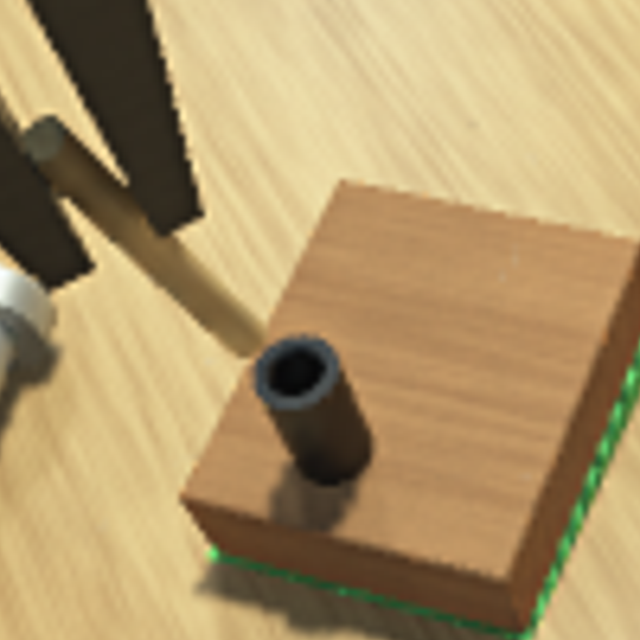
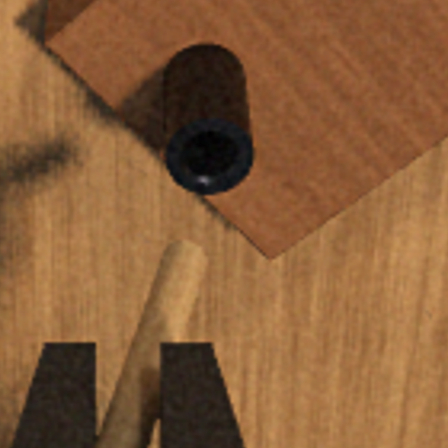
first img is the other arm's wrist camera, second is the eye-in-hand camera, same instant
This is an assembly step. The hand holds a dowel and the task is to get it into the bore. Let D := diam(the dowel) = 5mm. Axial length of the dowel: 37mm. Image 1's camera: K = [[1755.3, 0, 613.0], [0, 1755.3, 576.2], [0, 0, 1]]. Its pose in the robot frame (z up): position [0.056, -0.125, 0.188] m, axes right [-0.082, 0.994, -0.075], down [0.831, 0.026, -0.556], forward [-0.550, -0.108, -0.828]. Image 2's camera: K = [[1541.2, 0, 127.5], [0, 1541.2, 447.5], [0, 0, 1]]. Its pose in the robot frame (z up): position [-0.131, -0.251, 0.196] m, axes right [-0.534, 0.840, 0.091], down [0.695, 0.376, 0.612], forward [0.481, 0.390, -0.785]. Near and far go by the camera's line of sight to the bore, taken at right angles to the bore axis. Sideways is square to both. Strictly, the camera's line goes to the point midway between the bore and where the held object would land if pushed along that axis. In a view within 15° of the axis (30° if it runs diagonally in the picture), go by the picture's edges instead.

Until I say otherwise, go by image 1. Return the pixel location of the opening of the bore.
(295, 371)

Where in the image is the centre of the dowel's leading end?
(246, 337)

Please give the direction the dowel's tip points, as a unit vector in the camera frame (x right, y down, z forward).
[0.31, 0.35, 0.88]

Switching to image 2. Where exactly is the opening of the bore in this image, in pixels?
(209, 157)

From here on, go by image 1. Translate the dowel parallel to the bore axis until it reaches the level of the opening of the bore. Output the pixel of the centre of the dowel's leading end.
(284, 409)

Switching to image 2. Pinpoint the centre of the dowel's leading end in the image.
(184, 259)

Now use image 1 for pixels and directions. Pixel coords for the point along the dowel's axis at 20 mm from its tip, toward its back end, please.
(146, 240)

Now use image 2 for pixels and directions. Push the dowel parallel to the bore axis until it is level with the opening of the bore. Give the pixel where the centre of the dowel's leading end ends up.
(181, 187)

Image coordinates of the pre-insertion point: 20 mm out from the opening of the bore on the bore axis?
(216, 257)

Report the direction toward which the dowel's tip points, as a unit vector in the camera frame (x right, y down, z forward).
[0.21, -0.65, 0.73]

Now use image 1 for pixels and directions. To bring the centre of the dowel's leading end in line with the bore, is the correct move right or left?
Right

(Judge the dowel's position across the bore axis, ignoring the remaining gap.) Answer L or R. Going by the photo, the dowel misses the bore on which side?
L

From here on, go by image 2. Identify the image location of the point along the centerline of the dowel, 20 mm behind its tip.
(148, 368)

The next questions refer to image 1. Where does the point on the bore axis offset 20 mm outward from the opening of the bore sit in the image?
(243, 267)

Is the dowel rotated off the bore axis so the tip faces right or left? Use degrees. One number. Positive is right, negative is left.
12.4

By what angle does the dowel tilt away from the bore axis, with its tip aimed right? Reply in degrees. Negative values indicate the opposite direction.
12.4

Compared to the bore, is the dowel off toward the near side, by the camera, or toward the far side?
Toward the near side, 4.2 mm.

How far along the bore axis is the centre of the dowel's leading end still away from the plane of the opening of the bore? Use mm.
14.5 mm
